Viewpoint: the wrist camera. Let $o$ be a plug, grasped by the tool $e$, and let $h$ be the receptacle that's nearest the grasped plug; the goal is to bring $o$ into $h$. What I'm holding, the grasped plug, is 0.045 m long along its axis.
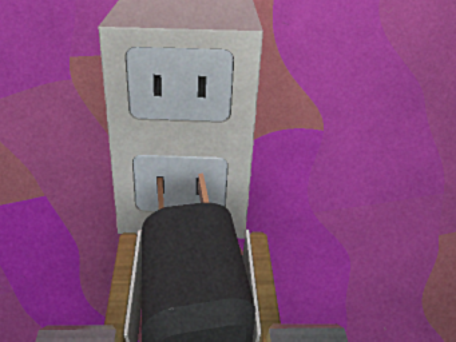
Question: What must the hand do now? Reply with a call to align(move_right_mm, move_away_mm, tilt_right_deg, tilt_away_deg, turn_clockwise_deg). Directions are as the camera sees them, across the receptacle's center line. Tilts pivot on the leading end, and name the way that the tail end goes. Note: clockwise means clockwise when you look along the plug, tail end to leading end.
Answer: align(0.1, 4.1, -10, 0, 0)
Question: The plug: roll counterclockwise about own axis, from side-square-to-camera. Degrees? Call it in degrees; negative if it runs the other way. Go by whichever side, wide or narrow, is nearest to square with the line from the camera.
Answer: -5
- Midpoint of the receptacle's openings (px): [180, 185]
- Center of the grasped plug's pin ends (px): [180, 182]
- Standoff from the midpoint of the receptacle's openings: 2.6 mm
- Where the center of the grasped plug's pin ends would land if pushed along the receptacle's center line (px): [180, 176]
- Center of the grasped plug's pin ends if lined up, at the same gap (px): [179, 192]
